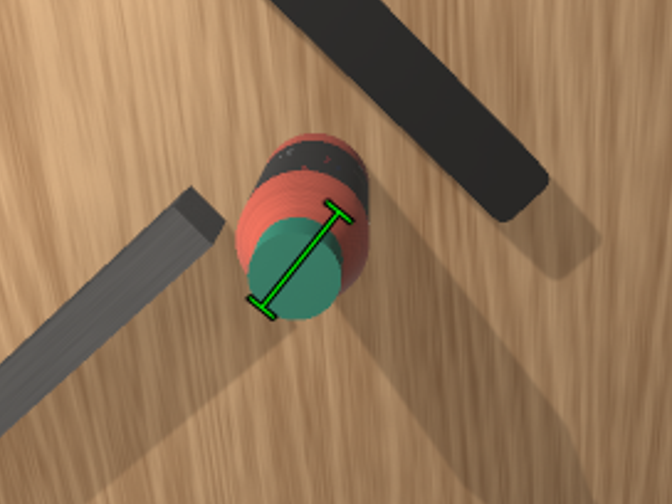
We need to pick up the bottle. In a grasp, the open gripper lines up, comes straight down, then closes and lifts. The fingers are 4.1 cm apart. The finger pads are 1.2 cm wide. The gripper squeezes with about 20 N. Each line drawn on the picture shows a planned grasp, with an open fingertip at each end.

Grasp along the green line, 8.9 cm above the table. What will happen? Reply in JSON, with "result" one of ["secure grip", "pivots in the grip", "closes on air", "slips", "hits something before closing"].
{"result": "secure grip"}
